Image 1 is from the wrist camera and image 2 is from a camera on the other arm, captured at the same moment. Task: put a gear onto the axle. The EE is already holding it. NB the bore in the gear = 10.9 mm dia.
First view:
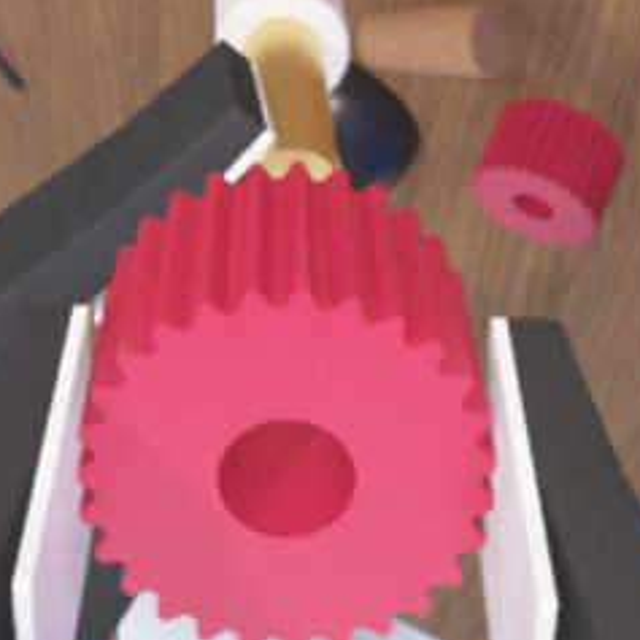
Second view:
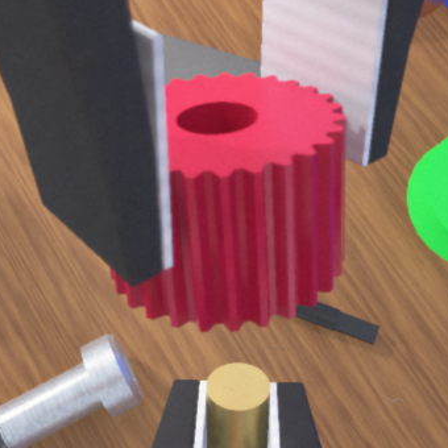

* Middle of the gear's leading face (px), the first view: (285, 327)
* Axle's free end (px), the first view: (293, 192)
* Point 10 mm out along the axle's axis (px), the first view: (297, 243)
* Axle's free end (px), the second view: (238, 385)
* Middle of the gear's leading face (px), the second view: (226, 256)
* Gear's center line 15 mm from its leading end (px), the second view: (220, 163)
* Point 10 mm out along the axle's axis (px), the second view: (239, 337)
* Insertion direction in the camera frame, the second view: [0.00, 0.88, 0.47]
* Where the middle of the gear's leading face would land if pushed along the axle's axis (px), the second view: (225, 387)
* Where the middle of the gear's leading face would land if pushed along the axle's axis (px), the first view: (276, 184)

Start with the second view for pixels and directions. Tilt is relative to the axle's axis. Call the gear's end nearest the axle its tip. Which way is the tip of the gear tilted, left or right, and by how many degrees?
Right, 4 degrees

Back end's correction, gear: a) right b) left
a

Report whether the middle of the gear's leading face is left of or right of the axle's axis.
Left

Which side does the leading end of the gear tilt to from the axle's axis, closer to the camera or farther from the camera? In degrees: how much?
2° closer

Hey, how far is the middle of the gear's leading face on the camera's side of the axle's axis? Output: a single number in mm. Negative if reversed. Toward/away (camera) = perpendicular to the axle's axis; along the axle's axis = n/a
0.4
